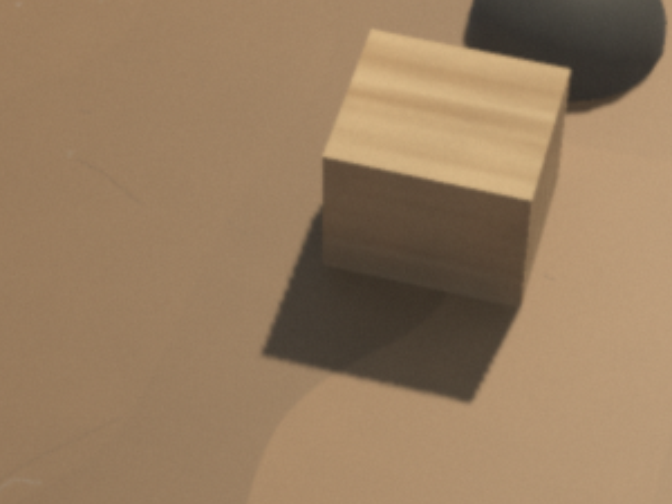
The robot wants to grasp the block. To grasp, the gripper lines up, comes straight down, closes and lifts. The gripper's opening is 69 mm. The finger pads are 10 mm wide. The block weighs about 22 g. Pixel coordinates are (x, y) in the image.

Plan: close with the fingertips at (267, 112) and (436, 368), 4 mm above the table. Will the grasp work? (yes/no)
no
